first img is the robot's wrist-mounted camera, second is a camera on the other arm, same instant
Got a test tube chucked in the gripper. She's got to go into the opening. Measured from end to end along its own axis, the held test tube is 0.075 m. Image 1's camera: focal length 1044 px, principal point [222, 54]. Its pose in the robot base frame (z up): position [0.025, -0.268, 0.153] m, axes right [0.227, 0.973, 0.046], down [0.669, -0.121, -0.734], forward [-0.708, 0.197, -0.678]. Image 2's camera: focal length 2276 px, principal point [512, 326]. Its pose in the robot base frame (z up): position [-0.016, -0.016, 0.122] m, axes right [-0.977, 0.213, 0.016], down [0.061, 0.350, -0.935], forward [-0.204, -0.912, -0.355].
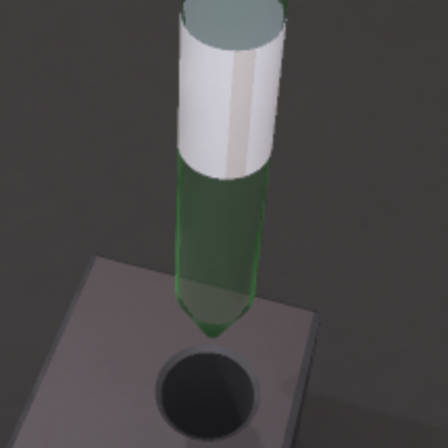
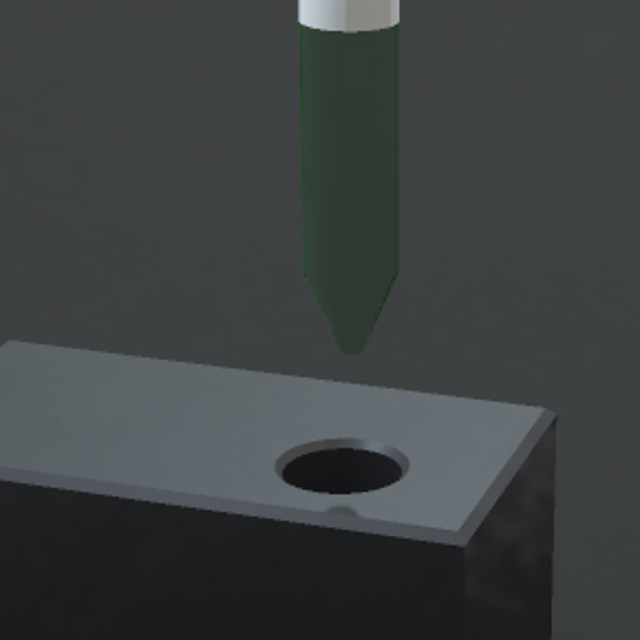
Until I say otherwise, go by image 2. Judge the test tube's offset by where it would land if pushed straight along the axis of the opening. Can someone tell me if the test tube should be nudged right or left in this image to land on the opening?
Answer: It should be nudged left.

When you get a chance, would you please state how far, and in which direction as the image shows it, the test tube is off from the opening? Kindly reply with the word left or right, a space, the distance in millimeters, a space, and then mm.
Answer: right 1.1 mm
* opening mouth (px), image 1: [208, 390]
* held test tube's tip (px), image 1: [212, 329]
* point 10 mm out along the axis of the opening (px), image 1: [210, 352]
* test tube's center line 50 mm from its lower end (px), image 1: [230, 55]
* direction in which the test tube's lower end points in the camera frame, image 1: [-0.04, 0.74, 0.68]
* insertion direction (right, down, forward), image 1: [-0.05, 0.73, 0.68]
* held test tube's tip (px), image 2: [351, 350]
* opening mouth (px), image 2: [342, 465]
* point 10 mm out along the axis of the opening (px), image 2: [341, 382]
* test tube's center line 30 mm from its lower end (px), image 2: [349, 84]
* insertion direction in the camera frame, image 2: [-0.02, 0.93, 0.36]
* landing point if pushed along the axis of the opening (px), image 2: [352, 466]
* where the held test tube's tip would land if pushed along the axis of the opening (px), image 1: [208, 383]
